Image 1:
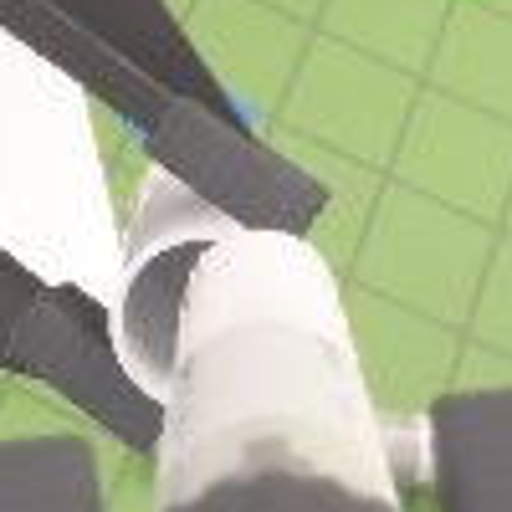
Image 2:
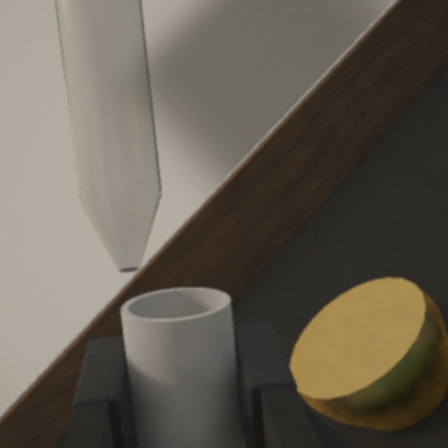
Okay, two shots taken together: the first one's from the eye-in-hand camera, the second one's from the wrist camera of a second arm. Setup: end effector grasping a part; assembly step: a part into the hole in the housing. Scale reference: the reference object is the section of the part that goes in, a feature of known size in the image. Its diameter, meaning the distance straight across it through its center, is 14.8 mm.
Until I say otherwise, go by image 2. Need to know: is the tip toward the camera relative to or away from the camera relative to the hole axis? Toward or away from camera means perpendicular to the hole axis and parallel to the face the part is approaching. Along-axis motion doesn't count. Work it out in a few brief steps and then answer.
Tip at (129, 269), hole at (175, 303)
Gap along the axis ≈ 6.4 mm
Pushed straight in, it lands at (133, 304)
Its miss has a component of 3.7 px away from the camera
Scale that way ≈ 1.6 px/mm
Offset = 3.7 / 1.6 = 2.3 mm
Final answer: Away
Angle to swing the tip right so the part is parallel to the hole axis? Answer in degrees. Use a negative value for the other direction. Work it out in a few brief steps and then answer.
Tip at (129, 269)
30 mm back along its center line: (109, 102)
If it were straight, that would be at (109, 102)
The difference has a component of 0.5 px right
At about 5.73 px/mm, that's 0.5 / 5.73 = 0.1 mm
Its back end leans asin(0.1 / 30) = 0° that way
Final answer: 0
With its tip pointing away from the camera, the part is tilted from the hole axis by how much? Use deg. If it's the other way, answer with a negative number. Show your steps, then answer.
If it were straight, the part would be seen about 77° from end-on
It's seen about 77° from end-on
Its back end leans 77 - 77 = 0°
Final answer: 0
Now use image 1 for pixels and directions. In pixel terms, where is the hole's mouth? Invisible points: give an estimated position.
(201, 320)
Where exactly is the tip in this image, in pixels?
(258, 282)
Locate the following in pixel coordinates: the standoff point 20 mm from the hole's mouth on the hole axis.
(199, 362)
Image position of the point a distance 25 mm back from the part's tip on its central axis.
(262, 332)
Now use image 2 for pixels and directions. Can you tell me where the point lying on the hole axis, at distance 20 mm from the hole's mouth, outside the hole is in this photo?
(163, 191)
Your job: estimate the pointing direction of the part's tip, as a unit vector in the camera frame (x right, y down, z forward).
[0.11, 0.99, 0.12]
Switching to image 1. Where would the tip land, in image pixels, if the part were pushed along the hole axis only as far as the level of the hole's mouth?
(257, 271)
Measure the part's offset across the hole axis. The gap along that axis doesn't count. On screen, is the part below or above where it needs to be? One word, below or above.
above
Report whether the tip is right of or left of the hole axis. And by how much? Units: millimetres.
5.9 mm right
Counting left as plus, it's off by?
-5.9 mm
